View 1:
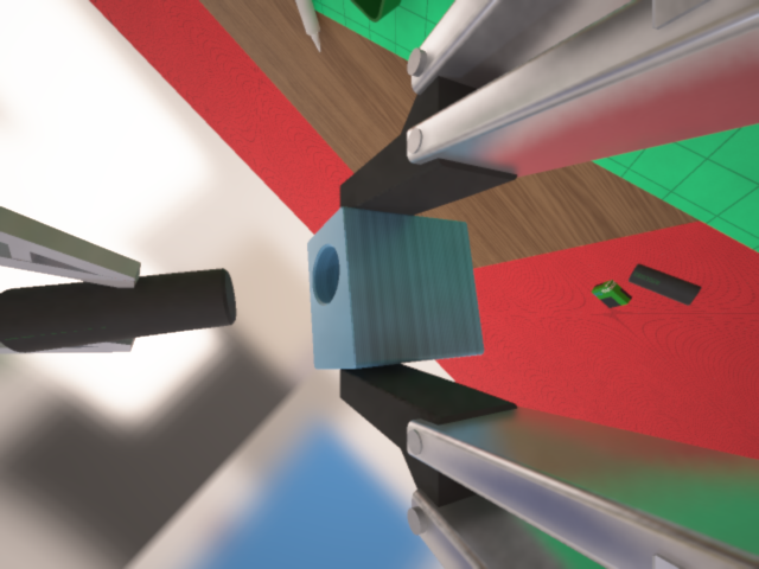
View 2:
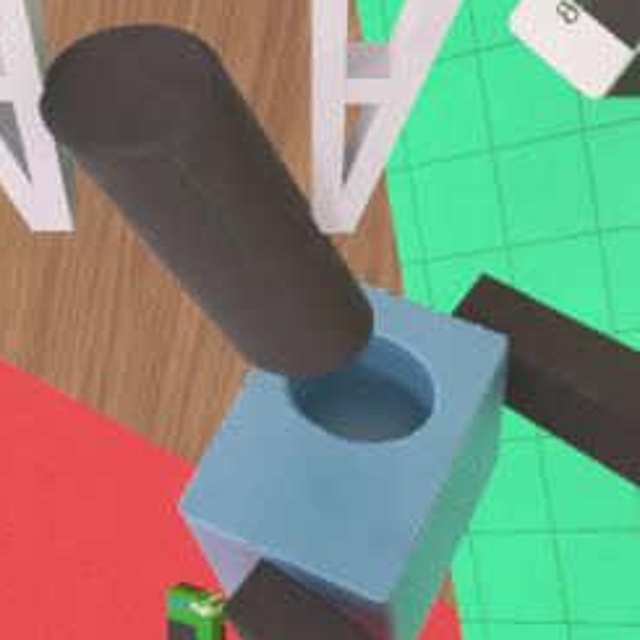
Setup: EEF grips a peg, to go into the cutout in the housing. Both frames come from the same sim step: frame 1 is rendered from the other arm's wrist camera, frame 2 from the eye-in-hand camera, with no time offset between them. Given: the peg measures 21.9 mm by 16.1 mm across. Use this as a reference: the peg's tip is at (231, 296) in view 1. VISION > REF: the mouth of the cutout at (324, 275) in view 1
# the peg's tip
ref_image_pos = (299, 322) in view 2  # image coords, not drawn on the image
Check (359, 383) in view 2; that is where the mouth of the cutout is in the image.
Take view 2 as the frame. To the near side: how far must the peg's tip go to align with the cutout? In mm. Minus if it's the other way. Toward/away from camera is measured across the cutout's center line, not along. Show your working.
View 2: tip at (299, 322), cutout at (359, 383)
View 1: tip at (231, 296), cutout at (324, 275)
Let g be the gap along the axis, d the offset away from view 2's camera, and s the offset to the right in view 2
s ≈ -6.6 mm
In view 2 it looks 9.0 mm out along the axis: 0.43 g + 0.9 d + 0.04 s = 9.0
In view 1 it looks 26.0 mm out along the axis: 0.94 g + 0.26 d - 0.22 s = 26.0
Solving: g = 26.8 mm, d = -2.5 mm
So: -2.5

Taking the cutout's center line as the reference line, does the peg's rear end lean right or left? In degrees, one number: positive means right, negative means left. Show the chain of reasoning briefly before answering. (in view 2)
Tip at (299, 322)
30 mm back along its center line: (203, 191)
If it were straight, that would be at (269, 191)
The difference has a component of 65.3 px left
At about 9.19 px/mm, that's 65.3 / 9.19 = 7.1 mm
Its rear end leans asin(7.1 / 30) = 14° that way, so its tip points right
So: -14

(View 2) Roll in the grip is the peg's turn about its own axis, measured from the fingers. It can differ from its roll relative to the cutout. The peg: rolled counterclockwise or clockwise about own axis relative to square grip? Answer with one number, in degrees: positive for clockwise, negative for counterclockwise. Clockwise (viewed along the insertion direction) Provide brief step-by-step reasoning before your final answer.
Across its tip, its midline runs from (274, 369) to (323, 276)
Square in the fingers, that would run from (298, 370) to (299, 275)
So it's rolled about 28° clockwise
So: 28

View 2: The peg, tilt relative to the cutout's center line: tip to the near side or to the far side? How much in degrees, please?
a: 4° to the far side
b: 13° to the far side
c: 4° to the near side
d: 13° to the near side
c

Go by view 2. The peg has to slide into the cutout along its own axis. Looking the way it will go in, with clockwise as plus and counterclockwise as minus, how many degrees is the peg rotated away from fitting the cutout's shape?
+2°

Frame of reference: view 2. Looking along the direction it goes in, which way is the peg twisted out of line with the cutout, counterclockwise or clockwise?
It's twisted 2° clockwise out of line.

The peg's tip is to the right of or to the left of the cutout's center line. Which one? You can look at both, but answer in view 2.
left

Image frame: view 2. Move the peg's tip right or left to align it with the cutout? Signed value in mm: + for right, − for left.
6.6
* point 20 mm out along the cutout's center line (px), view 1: (257, 273)
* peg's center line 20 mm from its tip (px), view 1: (151, 305)
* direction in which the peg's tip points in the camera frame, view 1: [0.95, -0.12, 0.27]
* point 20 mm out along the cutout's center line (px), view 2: (349, 319)
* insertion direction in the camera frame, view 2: [0.09, 0.43, 0.90]
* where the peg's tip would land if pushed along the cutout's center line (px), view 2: (318, 407)
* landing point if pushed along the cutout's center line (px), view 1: (321, 296)
